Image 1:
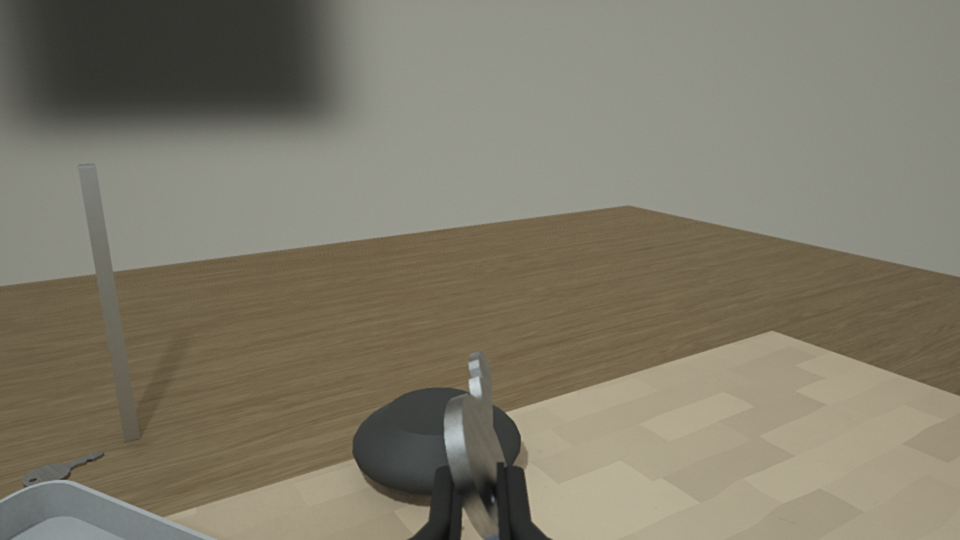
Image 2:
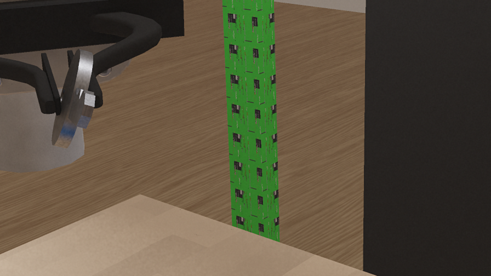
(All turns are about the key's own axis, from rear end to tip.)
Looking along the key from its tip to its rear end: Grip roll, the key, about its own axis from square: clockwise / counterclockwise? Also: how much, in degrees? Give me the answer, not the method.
22° clockwise

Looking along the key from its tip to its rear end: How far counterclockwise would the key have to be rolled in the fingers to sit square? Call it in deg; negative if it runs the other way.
22

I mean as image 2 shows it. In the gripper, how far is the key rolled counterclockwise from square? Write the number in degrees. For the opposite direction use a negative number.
-22

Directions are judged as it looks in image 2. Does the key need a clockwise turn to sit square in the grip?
no
